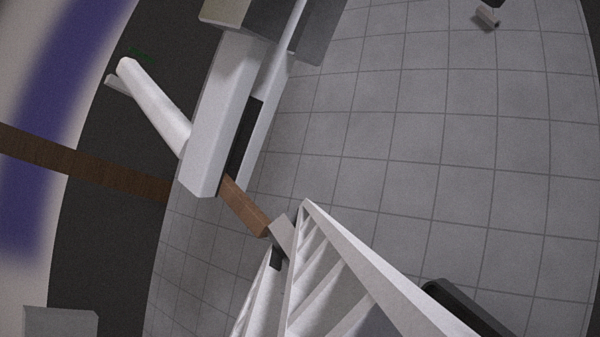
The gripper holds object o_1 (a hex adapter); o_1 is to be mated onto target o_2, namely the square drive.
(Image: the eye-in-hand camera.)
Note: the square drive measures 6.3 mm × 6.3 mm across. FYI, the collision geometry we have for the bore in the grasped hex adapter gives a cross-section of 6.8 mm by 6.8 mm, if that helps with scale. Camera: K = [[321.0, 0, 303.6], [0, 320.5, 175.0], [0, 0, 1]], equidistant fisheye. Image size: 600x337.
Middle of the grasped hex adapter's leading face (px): (282, 222)
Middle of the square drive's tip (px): (266, 231)
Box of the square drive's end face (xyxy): [257, 224, 275, 238]
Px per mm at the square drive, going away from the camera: 1.1
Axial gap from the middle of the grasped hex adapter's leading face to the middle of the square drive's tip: 2.5 mm
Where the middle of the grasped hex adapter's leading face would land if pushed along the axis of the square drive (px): (278, 217)
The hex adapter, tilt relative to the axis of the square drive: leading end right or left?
Right
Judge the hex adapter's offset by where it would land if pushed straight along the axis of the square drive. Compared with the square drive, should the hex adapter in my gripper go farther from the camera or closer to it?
It should go farther from the camera.
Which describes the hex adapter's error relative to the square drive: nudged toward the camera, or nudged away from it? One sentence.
It's nudged toward the camera.
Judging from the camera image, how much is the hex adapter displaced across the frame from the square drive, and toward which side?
6.8 mm toward the right
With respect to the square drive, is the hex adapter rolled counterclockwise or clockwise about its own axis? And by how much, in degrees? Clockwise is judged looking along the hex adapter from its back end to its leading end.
Clockwise, 18 deg
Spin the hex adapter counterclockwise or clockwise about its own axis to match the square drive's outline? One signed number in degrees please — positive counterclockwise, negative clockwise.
18
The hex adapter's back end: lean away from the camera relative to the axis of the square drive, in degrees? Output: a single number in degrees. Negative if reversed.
1
